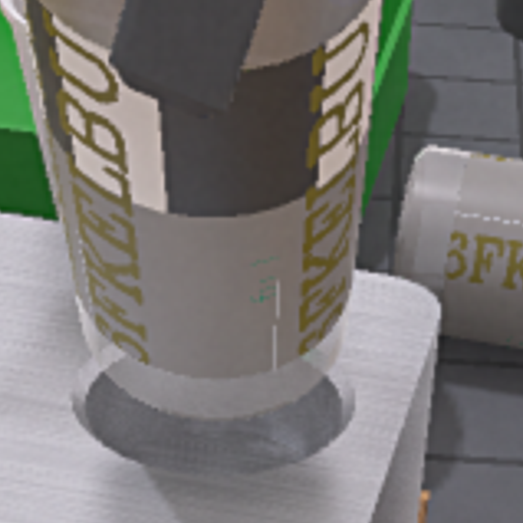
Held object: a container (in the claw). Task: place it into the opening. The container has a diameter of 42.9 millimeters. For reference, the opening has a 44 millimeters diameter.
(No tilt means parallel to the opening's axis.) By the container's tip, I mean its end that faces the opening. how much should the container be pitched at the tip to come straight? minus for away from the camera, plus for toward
+23°

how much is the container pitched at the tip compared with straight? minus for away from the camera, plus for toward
-23°
